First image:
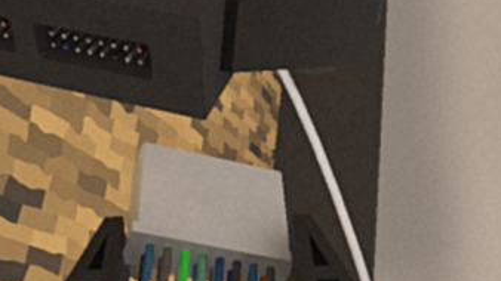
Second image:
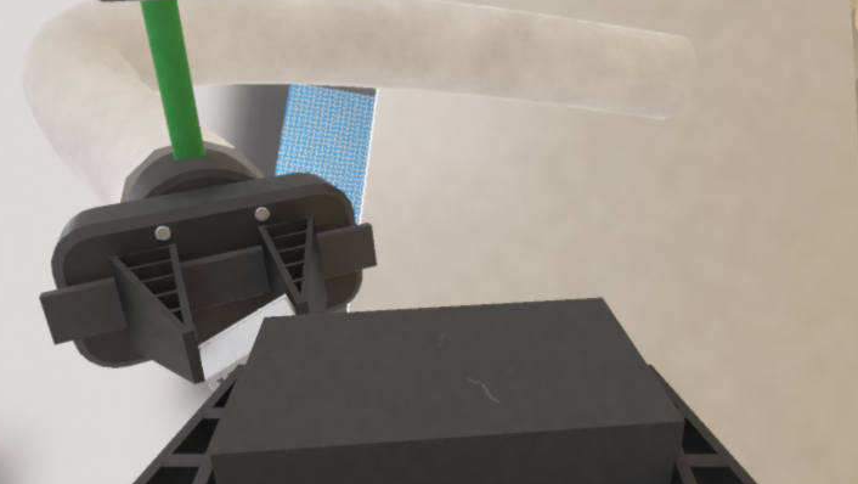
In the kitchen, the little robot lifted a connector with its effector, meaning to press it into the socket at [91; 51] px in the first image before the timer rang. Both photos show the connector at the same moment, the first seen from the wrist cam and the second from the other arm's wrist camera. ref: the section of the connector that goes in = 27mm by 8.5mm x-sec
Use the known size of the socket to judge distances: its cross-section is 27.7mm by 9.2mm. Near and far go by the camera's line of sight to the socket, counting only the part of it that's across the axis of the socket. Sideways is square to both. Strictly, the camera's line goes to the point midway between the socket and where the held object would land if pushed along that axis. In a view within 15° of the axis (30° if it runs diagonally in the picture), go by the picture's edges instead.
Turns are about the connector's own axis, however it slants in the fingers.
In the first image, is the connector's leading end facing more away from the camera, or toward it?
Away

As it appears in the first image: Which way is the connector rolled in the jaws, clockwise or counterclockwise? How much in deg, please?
19° clockwise

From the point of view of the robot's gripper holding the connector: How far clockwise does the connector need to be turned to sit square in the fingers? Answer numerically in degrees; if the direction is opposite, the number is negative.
-19
